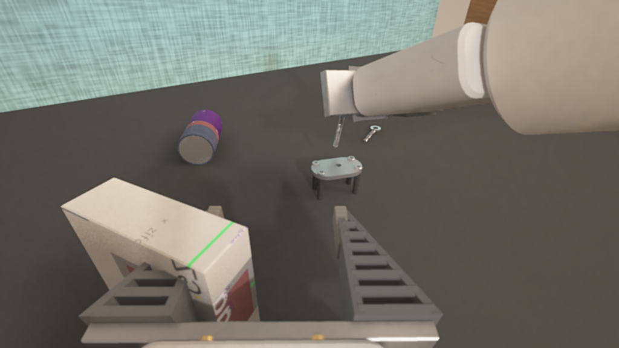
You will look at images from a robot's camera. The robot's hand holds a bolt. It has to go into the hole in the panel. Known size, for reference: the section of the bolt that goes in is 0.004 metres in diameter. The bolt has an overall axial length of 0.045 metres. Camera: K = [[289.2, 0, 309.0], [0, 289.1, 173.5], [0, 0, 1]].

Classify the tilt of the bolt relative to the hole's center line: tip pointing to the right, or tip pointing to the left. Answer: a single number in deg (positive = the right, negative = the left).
-8.1

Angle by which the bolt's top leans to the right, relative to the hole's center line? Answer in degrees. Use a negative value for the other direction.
8.1

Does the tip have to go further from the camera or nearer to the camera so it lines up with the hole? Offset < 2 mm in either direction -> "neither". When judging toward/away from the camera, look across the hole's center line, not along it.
nearer

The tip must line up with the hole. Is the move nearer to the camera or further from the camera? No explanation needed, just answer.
nearer

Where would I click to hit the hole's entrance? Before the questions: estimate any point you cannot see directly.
(338, 165)

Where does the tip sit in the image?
(335, 146)

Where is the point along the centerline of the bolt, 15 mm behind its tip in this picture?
(339, 130)

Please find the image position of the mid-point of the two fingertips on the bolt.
(343, 105)

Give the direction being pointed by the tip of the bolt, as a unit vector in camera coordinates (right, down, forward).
[-0.16, 0.81, 0.56]

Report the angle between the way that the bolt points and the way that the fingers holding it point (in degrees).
58.8

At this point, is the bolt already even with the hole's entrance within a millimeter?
no

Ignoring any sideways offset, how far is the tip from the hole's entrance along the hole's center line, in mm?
7.4 mm

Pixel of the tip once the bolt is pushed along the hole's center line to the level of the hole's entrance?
(334, 153)

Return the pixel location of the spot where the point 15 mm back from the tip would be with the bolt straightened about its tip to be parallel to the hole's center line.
(336, 130)

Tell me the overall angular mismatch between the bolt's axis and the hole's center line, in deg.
8.1
